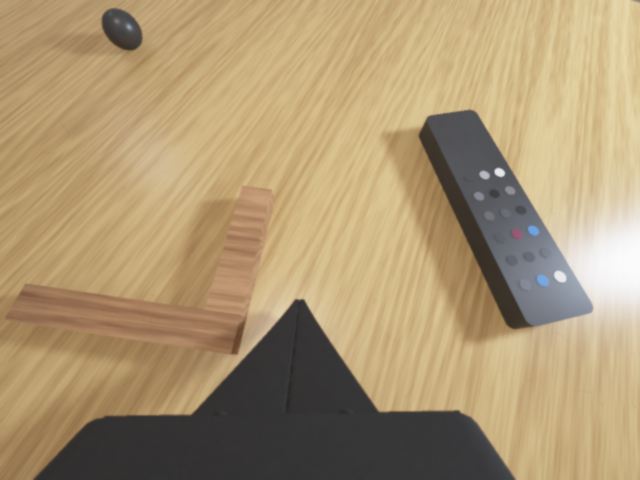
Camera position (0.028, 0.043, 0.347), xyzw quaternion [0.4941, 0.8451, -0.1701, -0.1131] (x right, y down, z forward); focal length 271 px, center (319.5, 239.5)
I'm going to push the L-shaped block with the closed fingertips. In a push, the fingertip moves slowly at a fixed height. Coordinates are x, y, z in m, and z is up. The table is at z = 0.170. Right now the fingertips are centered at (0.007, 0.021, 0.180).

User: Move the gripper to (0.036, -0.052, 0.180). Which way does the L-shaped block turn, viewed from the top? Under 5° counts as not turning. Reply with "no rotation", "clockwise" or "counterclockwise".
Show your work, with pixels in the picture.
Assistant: The push goes from (299, 305) to (172, 288).
In the picture, it goes mostly left.
The center of mass is at (180, 288).
The push's line passes through the center of mass.
Pushing left, through the center of mass, slides it with almost no turn.
Answer: no rotation

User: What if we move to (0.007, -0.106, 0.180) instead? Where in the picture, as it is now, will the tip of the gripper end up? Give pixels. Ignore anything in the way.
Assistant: (140, 213)
